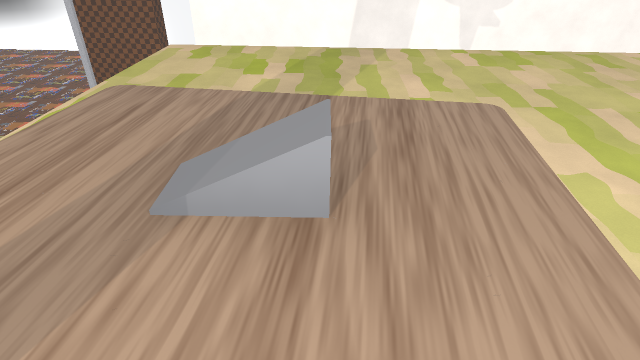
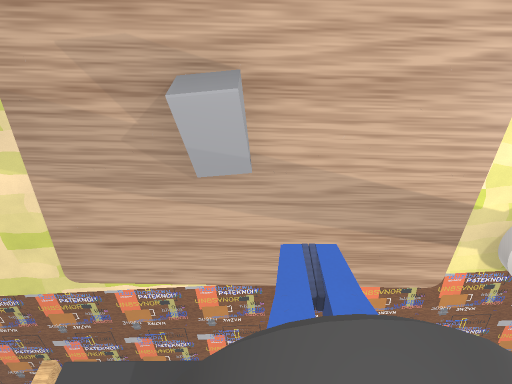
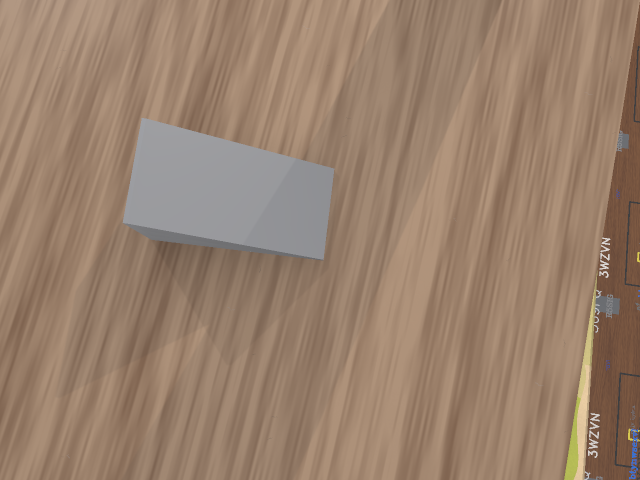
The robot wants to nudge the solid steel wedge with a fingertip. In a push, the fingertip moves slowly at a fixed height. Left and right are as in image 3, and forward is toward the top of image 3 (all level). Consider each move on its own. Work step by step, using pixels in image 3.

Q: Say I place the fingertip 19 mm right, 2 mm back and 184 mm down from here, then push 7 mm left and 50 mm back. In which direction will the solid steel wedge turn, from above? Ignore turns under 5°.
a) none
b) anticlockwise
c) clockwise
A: Center of mass: (214, 194)
Path: (212, 96) to (195, 191)
Looking along the push, its line passes 10 mm right of the center of mass.
Pushing on the right turns it counterclockwise.
Answer: b

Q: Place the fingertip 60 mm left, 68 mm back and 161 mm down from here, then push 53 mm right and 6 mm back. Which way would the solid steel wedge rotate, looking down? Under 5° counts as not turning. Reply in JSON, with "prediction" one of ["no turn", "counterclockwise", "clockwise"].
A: Center of mass: (214, 194)
Path: (22, 210) to (141, 224)
Looking along the push, its line passes 23 mm right of the center of mass.
Pushing on the right turns it counterclockwise.
Answer: {"prediction": "counterclockwise"}
